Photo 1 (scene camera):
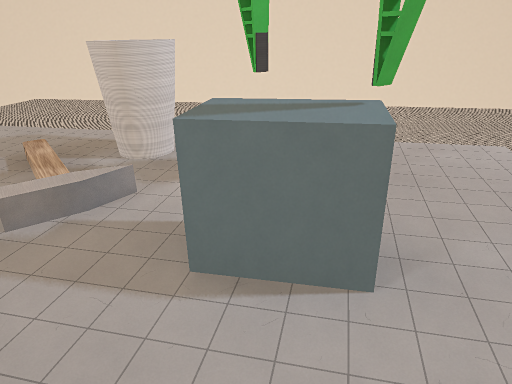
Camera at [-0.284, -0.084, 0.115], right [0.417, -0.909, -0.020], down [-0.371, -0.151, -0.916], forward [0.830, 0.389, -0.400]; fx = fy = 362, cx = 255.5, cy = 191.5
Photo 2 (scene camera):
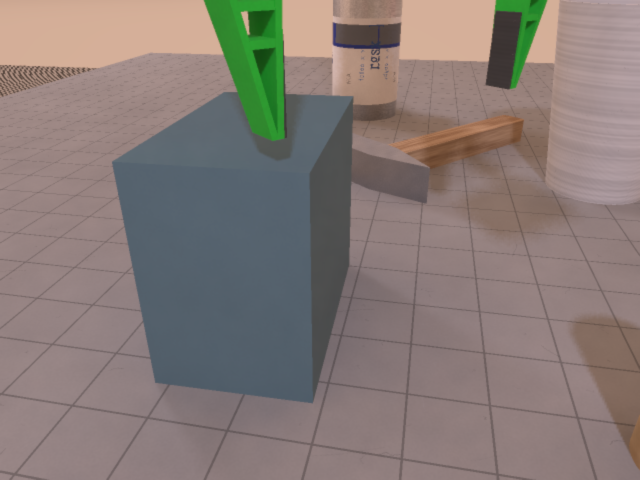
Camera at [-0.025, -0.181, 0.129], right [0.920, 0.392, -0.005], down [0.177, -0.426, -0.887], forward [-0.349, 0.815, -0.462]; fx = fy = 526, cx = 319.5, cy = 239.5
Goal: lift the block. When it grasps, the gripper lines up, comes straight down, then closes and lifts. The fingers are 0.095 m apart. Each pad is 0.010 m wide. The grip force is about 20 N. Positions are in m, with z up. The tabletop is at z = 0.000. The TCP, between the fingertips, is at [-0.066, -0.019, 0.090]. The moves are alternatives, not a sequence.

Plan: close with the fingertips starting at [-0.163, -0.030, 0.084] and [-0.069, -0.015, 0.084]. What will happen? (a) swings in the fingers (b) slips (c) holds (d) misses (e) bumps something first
d

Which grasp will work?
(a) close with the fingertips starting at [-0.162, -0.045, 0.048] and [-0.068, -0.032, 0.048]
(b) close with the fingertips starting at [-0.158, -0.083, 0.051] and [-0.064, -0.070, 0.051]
(a)

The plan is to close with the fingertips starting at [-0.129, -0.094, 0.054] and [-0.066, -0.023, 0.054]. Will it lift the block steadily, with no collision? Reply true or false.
false

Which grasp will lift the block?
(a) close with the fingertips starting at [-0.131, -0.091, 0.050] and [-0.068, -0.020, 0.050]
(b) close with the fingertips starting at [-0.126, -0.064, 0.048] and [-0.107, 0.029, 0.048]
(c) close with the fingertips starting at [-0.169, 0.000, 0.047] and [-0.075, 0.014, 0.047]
(c)

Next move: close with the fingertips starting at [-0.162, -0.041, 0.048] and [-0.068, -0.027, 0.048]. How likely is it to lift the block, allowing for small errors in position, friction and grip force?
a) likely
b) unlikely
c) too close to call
a

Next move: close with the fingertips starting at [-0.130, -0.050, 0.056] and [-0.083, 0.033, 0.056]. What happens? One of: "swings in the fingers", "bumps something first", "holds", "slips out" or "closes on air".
bumps something first
